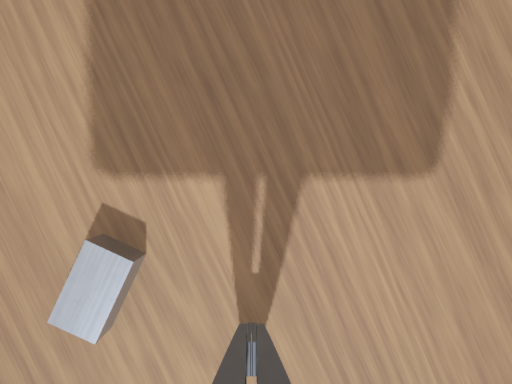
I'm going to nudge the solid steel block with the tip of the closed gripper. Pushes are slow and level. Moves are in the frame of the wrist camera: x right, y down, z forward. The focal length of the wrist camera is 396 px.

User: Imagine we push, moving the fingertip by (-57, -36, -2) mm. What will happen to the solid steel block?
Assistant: It slides, and turns counterclockwise by about 45° (seen from above).

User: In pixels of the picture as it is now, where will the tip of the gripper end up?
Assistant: (111, 250)
